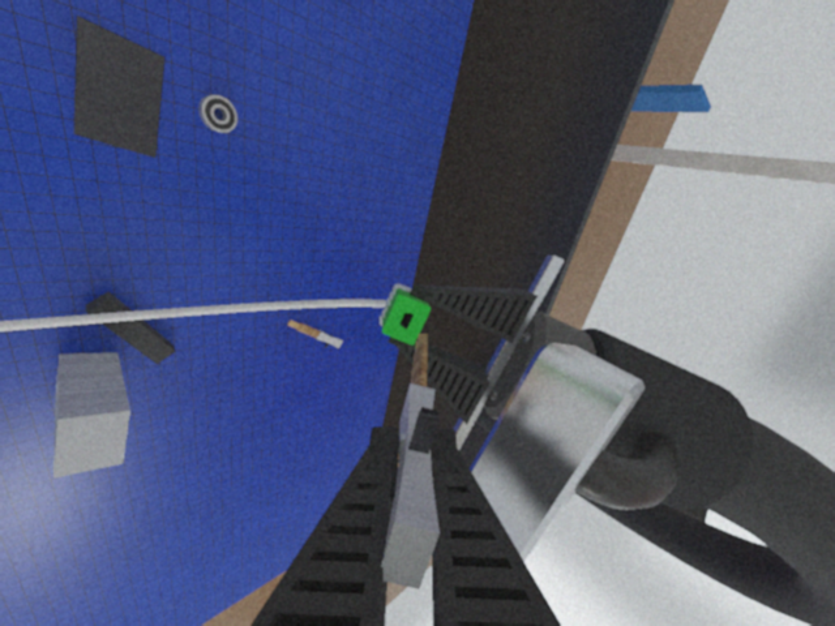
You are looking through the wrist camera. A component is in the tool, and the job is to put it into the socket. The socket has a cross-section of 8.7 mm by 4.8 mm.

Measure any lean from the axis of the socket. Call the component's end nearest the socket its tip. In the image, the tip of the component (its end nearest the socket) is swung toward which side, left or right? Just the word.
right
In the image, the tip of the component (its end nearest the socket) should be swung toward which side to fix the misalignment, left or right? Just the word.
left
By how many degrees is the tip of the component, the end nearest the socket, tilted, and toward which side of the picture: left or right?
8° to the right
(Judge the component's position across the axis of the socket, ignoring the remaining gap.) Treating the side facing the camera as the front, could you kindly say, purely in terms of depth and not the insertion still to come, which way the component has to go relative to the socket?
Toward the front
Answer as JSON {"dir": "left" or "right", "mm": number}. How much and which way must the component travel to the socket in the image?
{"dir": "left", "mm": 3.9}
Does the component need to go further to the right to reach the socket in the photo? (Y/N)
N
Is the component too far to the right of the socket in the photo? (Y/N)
Y
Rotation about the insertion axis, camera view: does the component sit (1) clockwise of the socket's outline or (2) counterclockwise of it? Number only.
2
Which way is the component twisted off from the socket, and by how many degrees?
Counterclockwise, 11°
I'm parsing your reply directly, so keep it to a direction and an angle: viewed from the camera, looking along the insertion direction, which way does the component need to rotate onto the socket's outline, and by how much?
clockwise 11°
